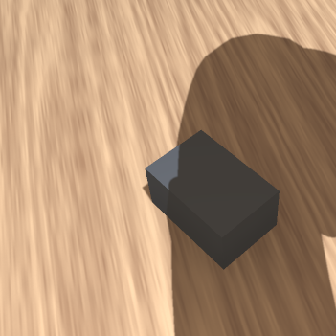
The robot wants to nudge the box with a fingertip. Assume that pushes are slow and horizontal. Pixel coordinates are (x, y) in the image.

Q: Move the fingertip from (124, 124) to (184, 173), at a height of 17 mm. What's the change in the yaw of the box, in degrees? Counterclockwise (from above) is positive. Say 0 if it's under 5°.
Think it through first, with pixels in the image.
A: In the image, it goes mostly right.
The center of mass is at (212, 197).
The push's line passes through the center of mass.
Pushing right, through the center of mass, slides it with almost no turn.
Answer: 0
